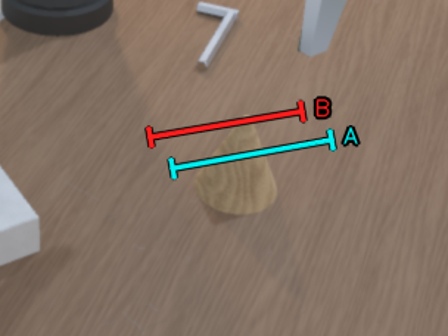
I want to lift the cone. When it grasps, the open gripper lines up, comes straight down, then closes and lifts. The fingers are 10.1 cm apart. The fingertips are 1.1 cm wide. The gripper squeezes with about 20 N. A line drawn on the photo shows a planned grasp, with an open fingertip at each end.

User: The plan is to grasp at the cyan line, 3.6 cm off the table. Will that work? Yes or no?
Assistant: No
